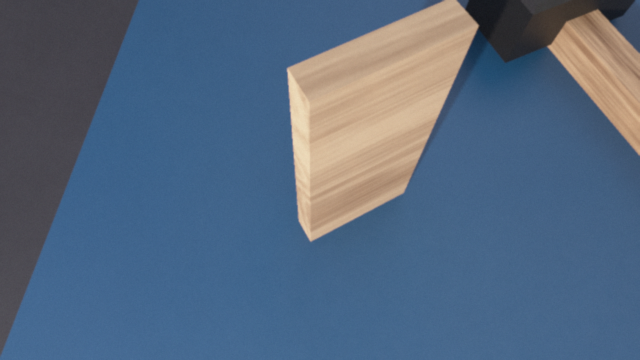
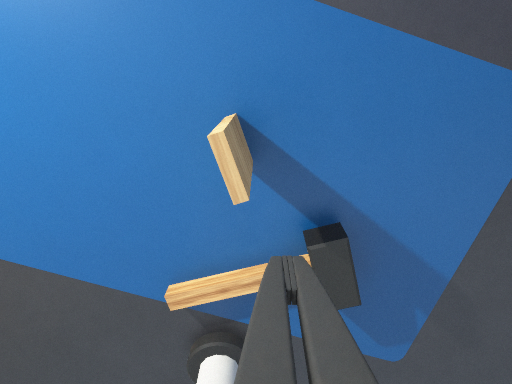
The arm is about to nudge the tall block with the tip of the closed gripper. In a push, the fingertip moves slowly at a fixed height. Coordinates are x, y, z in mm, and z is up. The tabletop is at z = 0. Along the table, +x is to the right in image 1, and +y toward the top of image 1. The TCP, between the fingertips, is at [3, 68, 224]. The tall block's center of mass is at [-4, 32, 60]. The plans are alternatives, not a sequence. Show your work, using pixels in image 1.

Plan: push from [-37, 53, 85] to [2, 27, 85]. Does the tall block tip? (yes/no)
Center of mass: [363, 150]
Path: [277, 65] to [388, 128]
The push is 85 mm up, and the edge of the base is 7 mm past the center of mass.
Tipping takes table friction over about 0.1, and most tables have more.
Answer: yes

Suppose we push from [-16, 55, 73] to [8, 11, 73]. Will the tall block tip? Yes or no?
Center of mass: [363, 150]
Path: [332, 82] to [403, 186]
The push is 73 mm up, and the edge of the base is 6 mm past the center of mass.
Tipping takes table friction over about 0.1, and most tables have more.
Answer: Yes
